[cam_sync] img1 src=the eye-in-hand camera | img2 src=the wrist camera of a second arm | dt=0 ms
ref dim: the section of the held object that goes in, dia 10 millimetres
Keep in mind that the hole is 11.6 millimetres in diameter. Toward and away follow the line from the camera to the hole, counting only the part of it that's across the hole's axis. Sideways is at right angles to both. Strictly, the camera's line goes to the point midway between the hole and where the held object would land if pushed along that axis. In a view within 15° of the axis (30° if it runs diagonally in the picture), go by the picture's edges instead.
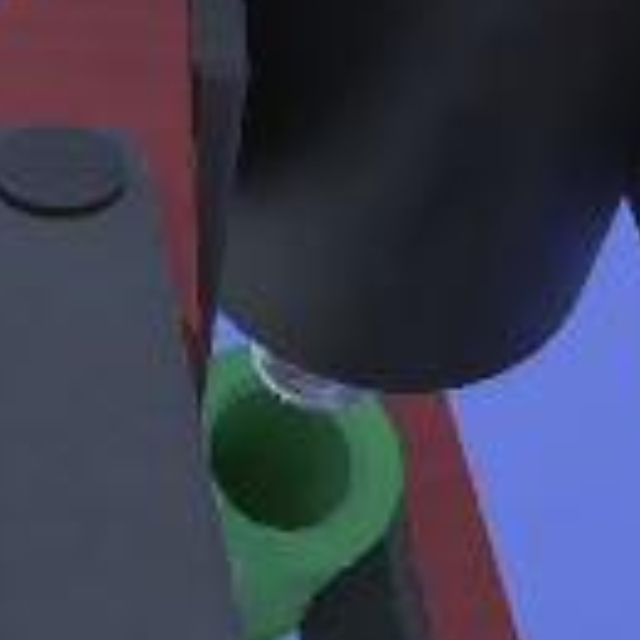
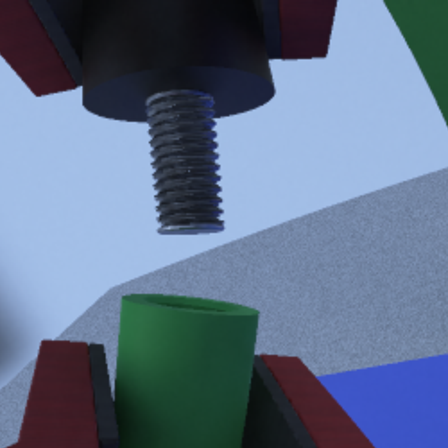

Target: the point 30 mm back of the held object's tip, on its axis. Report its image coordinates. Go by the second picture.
[171, 34]

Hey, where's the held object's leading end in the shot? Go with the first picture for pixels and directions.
[316, 353]

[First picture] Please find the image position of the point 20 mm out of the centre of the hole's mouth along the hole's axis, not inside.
[389, 342]

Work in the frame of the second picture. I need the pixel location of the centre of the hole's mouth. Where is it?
[190, 303]

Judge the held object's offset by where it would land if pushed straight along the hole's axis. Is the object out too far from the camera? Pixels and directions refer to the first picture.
Yes

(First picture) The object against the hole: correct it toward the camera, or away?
toward the camera

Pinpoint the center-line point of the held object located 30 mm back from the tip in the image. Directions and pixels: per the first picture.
[423, 93]

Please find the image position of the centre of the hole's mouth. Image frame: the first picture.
[285, 454]

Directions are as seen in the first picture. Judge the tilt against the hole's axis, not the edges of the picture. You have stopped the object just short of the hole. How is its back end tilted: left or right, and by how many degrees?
Left, 9°

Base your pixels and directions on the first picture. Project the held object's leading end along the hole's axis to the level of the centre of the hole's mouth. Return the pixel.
[271, 406]

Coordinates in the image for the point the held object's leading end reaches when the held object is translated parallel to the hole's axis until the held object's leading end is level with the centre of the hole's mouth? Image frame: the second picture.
[185, 299]

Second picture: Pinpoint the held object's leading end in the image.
[191, 232]

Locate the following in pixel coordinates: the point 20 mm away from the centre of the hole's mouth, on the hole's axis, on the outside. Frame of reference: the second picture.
[202, 157]

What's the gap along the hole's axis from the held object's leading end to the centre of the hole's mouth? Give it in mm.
10 mm

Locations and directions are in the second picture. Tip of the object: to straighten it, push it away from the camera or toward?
Away

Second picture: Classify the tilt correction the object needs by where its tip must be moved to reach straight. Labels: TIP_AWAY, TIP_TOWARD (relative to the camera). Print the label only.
TIP_AWAY

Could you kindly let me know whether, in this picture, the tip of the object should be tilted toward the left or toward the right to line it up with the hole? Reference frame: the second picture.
The tip should be tilted toward the left.
